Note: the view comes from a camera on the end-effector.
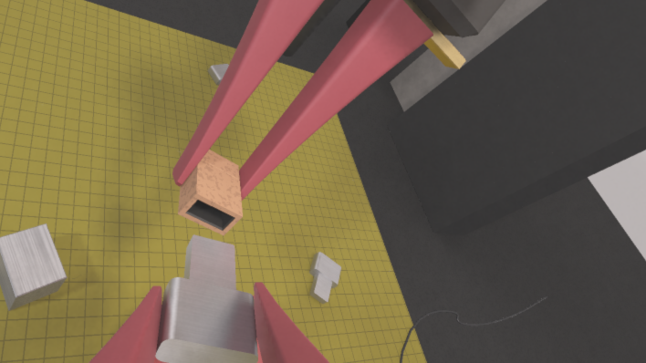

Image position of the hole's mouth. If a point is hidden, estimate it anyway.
(210, 215)

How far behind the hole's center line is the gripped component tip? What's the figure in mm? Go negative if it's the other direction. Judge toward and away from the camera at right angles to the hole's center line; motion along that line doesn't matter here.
-2.0

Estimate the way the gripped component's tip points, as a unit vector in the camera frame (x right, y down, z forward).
[-0.04, -0.54, 0.84]

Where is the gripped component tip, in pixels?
(210, 245)

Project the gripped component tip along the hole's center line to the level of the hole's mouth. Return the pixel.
(210, 212)

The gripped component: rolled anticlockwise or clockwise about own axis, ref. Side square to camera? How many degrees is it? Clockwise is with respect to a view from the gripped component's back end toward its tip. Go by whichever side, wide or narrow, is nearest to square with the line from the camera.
19° clockwise

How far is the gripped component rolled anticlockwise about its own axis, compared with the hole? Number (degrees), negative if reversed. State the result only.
15

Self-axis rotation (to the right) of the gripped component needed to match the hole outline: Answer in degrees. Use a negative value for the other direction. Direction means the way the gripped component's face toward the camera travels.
15

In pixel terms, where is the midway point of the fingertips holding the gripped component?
(208, 305)

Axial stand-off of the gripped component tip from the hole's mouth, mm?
17.6 mm

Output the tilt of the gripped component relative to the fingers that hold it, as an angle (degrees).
33

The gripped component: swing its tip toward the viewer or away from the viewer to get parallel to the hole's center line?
Toward

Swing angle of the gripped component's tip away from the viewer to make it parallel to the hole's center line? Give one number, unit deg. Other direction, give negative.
-2

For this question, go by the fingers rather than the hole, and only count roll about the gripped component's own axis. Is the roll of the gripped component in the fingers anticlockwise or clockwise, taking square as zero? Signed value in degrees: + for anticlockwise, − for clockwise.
-21

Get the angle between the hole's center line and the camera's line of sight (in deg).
45

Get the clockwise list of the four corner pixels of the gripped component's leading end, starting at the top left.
(193, 234), (233, 244), (226, 256), (187, 246)

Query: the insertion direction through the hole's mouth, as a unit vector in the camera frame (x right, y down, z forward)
[-0.06, -0.56, 0.83]

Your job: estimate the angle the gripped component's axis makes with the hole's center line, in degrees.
2
